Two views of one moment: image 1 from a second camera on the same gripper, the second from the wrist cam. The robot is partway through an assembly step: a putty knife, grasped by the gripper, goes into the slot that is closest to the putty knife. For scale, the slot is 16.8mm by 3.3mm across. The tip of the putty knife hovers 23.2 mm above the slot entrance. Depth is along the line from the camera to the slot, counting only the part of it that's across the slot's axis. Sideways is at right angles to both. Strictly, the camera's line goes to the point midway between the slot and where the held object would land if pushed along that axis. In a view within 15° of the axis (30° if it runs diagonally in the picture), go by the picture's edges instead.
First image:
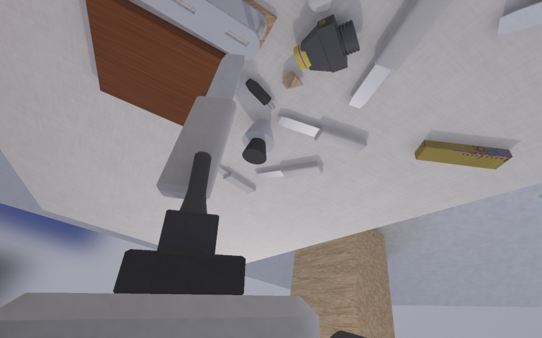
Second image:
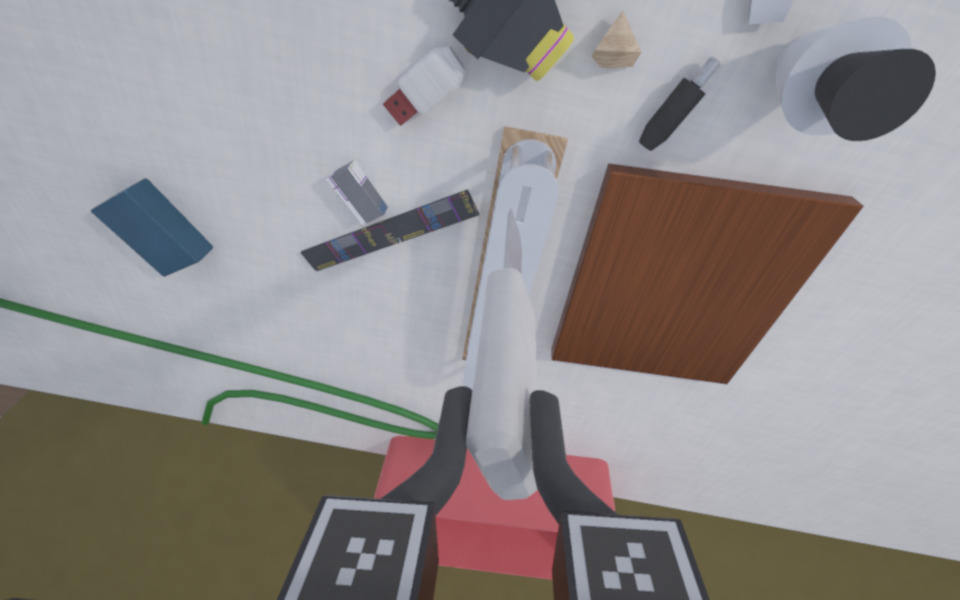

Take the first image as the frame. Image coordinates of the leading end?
(235, 54)
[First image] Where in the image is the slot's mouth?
(236, 38)
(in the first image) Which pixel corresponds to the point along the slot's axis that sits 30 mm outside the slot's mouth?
(225, 60)
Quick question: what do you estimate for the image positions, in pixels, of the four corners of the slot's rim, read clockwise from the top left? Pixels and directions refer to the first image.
(226, 29), (247, 42), (246, 46), (225, 33)
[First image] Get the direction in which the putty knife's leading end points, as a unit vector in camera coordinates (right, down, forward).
[0.13, -0.82, 0.56]
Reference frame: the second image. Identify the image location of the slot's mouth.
(522, 205)
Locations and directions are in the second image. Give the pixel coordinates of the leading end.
(515, 222)
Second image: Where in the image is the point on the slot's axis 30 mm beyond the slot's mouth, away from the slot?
(521, 242)
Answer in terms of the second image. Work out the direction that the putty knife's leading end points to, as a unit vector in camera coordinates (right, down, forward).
[0.09, -0.61, 0.79]
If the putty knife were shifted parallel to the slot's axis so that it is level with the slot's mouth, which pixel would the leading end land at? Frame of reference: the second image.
(517, 194)
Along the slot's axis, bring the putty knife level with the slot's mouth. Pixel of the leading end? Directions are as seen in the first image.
(243, 37)
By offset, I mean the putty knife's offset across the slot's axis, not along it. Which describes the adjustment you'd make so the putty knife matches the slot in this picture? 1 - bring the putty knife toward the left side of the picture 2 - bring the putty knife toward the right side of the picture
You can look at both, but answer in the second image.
2
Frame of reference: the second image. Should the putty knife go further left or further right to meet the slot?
right
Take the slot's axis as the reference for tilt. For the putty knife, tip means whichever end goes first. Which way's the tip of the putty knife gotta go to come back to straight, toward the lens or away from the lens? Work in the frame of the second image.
Toward
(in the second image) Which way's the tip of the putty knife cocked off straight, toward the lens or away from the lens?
Away
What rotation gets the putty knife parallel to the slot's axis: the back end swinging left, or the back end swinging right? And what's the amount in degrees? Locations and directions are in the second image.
0°
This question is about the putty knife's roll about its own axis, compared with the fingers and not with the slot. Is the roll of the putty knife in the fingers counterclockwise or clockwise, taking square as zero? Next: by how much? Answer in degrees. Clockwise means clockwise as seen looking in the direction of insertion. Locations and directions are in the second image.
18° counterclockwise
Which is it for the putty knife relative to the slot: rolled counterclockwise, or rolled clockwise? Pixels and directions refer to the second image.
counterclockwise
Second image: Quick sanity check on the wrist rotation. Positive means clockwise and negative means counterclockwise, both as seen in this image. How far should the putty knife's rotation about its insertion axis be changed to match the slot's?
27°
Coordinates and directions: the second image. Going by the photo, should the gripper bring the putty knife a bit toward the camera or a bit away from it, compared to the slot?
A bit away from the camera, 5 mm.
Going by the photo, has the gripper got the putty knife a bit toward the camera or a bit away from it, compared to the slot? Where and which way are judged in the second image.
A bit toward the camera, 5 mm.
